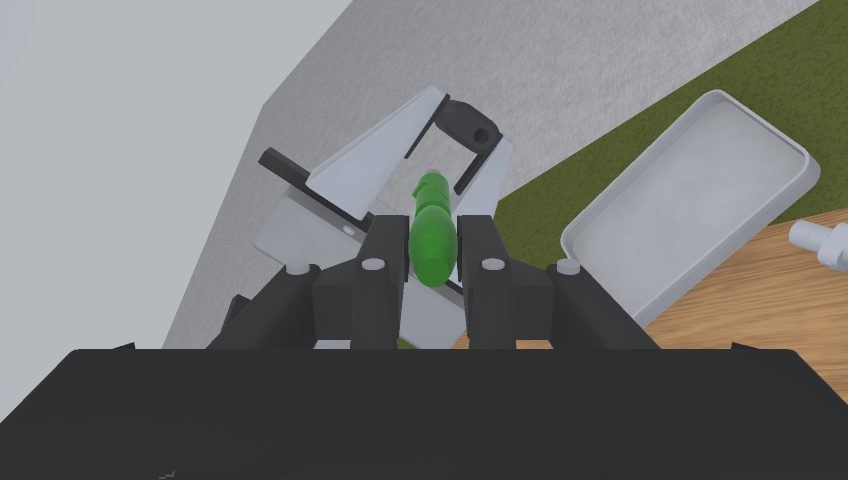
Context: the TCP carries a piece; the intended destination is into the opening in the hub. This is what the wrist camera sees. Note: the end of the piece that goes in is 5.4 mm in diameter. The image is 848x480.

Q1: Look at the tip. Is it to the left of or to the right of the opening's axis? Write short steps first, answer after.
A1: Tip at [433, 176], opening at [481, 136]
Gap along the axis ≈ 34.5 mm
Pushed straight in, it lands at [423, 163]
Its miss has a component of 57.8 px to the left
Scale that way ≈ 2.53 px/mm
Offset = 57.8 / 2.53 = 22.8 mm
So: Left
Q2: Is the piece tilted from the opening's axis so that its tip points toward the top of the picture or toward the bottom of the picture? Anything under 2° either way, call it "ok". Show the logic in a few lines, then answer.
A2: Tip at [433, 176]
50 mm back along its center line: [433, 229]
If it were straight, that would be at [454, 204]
The difference has a component of 25.2 px toward the bottom of the picture
At about 3.7 px/mm, that's 25.2 / 3.7 = 6.8 mm
Its rear end leans asin(6.8 / 50) = 8° that way, so its tip points toward the top of the picture
So: Up
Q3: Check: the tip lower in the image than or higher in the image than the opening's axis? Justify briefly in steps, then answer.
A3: Tip at [433, 176], opening at [481, 136]
Gap along the axis ≈ 34.5 mm
Pushed straight in, it lands at [423, 163]
Its miss has a component of 26.2 px toward the bottom of the picture
Scale that way ≈ 2.56 px/mm
Offset = 26.2 / 2.56 = 10.2 mm
So: Lower
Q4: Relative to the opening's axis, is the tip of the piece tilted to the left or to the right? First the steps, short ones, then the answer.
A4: Tip at [433, 176]
50 mm back along its center line: [433, 229]
If it were straight, that would be at [454, 204]
The difference has a component of 20.7 px to the left
At about 3.76 px/mm, that's 20.7 / 3.76 = 5.5 mm
Its rear end leans asin(5.5 / 50) = 6° that way, so its tip points to the right
So: Right
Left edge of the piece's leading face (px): [425, 176]
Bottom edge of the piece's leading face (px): [433, 183]
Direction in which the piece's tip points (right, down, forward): [0.00, -0.38, 0.92]
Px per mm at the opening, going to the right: 2.5
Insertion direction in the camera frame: [-0.11, -0.25, 0.96]
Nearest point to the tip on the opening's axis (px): [500, 145]
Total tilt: 10°
